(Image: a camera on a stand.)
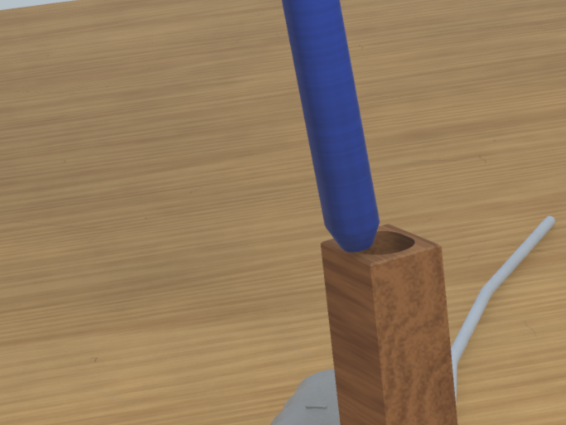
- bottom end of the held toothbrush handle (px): [356, 244]
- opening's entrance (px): [379, 242]
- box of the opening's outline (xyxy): [345, 231, 414, 254]
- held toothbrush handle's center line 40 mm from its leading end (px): [315, 25]
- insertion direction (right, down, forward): [0.10, 0.96, 0.26]
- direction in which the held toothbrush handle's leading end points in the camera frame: [0.18, 0.94, 0.30]
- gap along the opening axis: 1.5 mm
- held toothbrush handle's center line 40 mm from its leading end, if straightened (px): [332, 20]
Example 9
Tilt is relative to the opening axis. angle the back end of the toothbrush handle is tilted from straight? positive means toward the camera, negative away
+3°
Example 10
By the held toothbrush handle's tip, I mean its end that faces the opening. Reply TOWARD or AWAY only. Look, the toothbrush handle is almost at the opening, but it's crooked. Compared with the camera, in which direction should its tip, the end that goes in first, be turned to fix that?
TOWARD
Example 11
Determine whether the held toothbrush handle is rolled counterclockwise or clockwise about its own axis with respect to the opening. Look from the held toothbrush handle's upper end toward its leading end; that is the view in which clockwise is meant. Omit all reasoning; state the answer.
clockwise
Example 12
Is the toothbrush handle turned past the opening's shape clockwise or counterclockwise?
clockwise
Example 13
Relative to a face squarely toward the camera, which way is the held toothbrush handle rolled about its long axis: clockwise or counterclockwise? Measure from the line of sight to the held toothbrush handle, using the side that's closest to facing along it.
counterclockwise
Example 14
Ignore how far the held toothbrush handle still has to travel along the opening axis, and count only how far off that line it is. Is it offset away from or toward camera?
Toward
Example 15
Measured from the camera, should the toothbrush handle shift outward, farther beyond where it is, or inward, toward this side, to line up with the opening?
Outward
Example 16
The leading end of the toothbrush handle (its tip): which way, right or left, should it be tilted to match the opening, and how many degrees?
Left, 4°
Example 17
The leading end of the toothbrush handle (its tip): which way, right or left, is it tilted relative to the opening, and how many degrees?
Right, 4°
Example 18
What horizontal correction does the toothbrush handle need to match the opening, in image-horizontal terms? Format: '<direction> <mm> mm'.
right 4.2 mm
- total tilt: 5°
